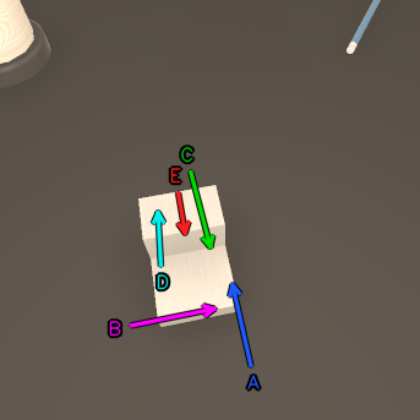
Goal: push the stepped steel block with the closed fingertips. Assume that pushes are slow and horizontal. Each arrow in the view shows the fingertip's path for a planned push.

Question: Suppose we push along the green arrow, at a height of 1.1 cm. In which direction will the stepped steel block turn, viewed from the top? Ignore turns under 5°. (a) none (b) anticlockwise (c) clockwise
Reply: c
